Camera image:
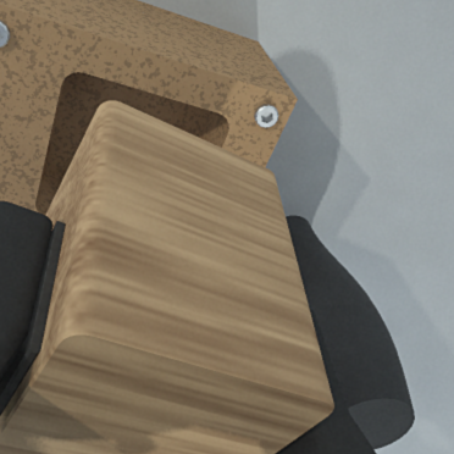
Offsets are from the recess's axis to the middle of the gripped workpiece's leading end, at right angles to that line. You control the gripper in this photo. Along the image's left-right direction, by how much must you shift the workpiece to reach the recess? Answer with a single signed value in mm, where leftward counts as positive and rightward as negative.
+5.0 mm
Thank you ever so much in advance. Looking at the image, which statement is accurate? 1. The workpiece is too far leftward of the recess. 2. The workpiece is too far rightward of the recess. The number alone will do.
2
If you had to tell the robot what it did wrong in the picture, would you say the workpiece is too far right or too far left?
I'd say it's too far right.
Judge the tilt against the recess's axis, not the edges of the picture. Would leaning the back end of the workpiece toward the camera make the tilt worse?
No
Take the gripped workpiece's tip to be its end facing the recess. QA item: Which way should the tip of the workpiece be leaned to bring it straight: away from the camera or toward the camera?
The tip should be leaned 8° away from the camera.
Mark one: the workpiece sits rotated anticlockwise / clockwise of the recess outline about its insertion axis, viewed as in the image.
clockwise
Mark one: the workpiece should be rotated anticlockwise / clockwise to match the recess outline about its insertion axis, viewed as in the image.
anticlockwise
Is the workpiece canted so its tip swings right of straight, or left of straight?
Right
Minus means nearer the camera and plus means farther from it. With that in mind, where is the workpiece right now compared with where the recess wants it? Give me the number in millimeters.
-3.7 mm
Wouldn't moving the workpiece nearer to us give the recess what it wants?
No
